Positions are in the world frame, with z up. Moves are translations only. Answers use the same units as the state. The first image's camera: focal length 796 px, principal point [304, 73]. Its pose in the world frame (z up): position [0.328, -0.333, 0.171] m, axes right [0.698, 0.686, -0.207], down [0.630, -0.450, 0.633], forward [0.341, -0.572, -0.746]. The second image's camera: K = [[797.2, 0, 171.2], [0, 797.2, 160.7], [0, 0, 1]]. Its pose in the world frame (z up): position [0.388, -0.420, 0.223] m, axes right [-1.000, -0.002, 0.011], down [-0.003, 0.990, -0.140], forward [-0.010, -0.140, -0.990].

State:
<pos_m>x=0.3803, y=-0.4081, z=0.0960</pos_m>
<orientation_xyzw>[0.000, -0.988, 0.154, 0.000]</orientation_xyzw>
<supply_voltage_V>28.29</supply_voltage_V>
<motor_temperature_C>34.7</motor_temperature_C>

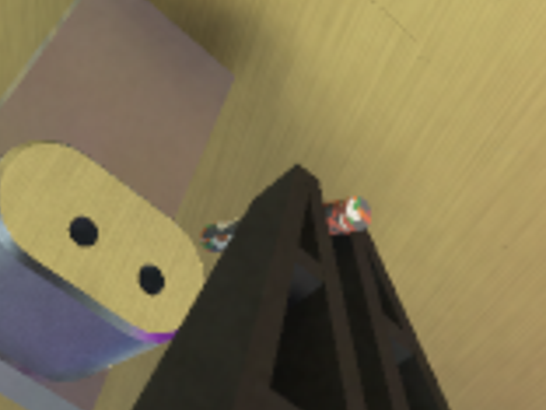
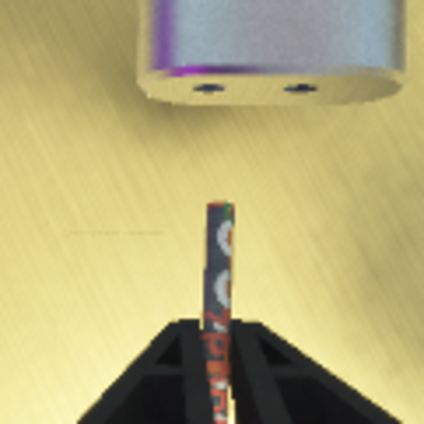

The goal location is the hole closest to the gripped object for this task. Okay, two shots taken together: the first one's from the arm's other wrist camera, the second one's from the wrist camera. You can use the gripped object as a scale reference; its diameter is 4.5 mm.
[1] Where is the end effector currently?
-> x=0.3803, y=-0.4081, z=0.0960

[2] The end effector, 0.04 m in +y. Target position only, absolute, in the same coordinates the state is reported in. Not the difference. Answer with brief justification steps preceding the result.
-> Now at x=0.3803, y=-0.4081, z=0.0960
Move by x=0.0000, y=0.0400, z=0.0000
x: 0.3803 + 0.0000 = 0.3803
y: -0.4081 + 0.0400 = -0.3681
z: 0.0960 + 0.0000 = 0.0960
So: x=0.3803, y=-0.3681, z=0.0960
